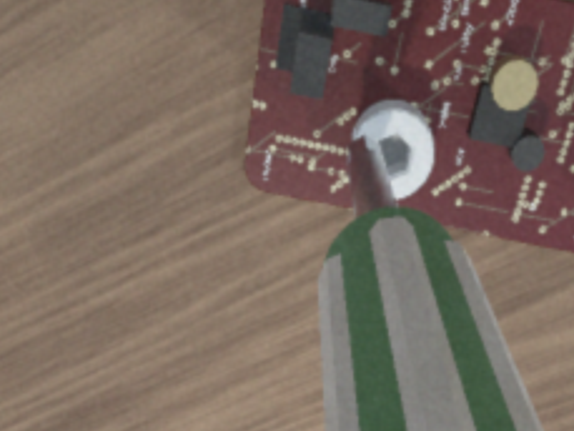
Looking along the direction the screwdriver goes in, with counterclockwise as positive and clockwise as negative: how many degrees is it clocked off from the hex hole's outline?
10°
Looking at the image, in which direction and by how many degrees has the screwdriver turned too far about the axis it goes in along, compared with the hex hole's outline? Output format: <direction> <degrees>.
counterclockwise 10
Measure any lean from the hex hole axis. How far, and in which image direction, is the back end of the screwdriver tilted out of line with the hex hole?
3° to the right
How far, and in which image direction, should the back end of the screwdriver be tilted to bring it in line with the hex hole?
3° to the left
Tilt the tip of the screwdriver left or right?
Right
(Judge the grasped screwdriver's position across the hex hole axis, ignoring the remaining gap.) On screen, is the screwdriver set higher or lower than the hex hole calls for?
higher
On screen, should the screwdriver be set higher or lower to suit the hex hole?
lower
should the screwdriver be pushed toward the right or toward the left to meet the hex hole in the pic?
toward the right
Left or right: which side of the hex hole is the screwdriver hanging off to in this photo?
left
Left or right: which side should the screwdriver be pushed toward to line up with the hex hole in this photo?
right
